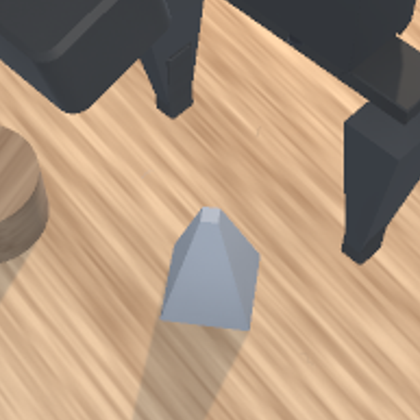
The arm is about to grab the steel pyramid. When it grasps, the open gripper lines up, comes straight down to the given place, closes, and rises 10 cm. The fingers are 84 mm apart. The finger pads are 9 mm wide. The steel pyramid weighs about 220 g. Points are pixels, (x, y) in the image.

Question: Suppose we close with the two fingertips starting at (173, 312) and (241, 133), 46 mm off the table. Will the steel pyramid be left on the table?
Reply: No
